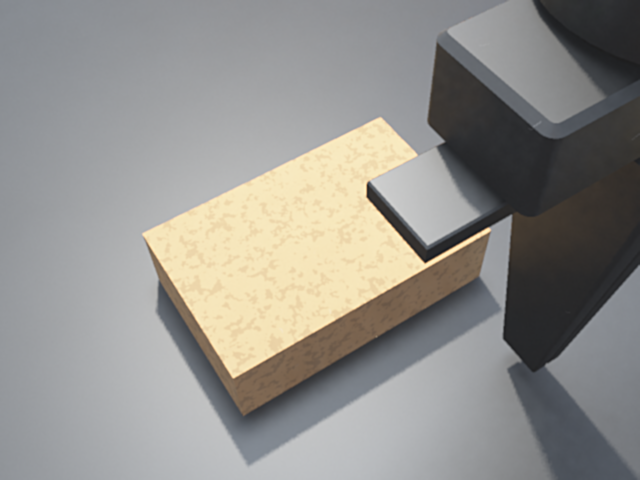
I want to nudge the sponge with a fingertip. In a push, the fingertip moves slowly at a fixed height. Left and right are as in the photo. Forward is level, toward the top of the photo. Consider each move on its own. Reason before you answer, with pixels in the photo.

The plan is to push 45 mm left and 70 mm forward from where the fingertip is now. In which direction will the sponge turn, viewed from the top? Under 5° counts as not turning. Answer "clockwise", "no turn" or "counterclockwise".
Center of mass: (316, 255)
Path: (529, 349) to (392, 198)
Looking along the push, its line passes 43 mm right of the center of mass.
Pushing on the right turns it counterclockwise.
Answer: counterclockwise

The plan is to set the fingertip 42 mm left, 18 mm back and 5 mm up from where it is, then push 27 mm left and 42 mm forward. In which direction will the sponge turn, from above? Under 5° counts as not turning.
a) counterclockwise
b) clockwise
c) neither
Center of mass: (316, 255)
Path: (416, 390) to (336, 288)
Looking along the push, its line passes 2 mm left of the center of mass.
That leaves almost no lever to turn it.
Answer: c

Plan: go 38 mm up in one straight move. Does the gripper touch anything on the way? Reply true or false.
Path of the gripper's tip: (529, 349) to (552, 291)
Height above the table: 10 mm to 49 mm
Nothing is in the way.
Answer: false

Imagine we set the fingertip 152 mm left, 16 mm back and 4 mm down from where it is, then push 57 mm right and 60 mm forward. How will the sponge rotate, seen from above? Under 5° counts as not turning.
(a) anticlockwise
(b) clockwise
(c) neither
Center of mass: (316, 255)
Path: (102, 399) to (268, 258)
Looking along the push, its line passes 18 mm left of the center of mass.
Pushing on the left turns it clockwise.
Answer: b

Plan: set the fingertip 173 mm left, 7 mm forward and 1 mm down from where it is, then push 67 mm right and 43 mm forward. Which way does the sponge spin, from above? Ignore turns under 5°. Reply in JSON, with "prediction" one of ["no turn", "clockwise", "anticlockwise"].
Center of mass: (316, 255)
Path: (53, 339) to (240, 243)
Looking along the push, its line passes 26 mm left of the center of mass.
Pushing on the left turns it clockwise.
Answer: {"prediction": "clockwise"}
